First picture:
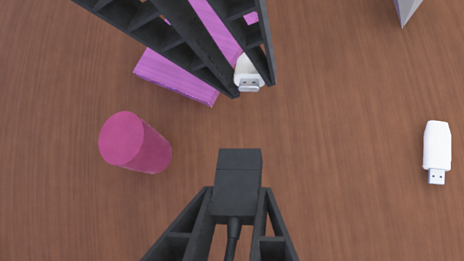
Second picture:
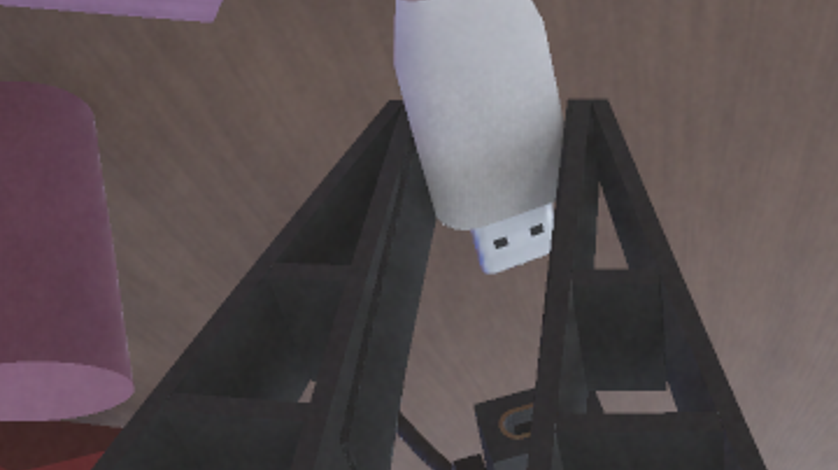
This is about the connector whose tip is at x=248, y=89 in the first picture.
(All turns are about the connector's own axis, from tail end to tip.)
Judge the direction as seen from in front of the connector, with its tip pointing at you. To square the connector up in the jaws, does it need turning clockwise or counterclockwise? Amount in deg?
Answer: Counterclockwise, 26.0°

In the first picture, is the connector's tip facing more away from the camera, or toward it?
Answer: Toward

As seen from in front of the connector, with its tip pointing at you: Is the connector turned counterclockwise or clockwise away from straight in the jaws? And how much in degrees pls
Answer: Clockwise, 26.0°

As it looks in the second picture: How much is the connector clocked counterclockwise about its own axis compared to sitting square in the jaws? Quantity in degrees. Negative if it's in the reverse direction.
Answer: 26.0

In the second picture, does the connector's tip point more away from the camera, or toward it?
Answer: Away

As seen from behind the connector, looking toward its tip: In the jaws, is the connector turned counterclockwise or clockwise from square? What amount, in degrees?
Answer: Counterclockwise, 26.0°
